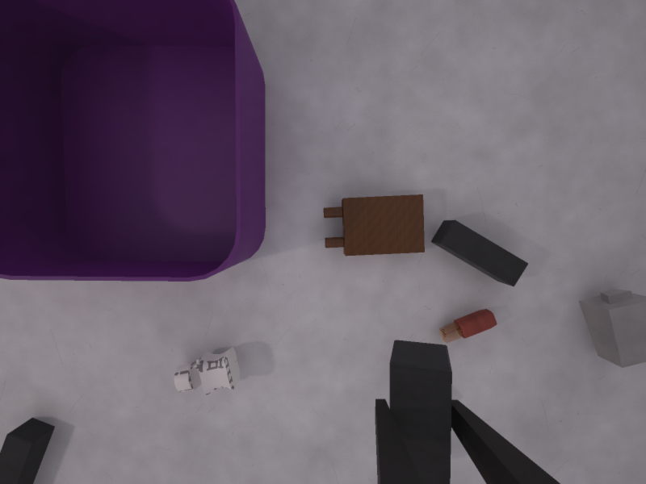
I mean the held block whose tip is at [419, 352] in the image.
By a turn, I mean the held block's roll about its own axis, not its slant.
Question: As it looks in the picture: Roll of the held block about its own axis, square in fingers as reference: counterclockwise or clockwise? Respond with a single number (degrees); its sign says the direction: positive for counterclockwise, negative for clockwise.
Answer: -17.8

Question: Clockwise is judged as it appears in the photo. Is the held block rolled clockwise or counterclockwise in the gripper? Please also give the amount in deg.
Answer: Clockwise, 17.8°

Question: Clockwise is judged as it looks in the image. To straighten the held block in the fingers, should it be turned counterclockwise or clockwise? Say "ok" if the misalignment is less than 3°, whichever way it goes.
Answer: Counterclockwise
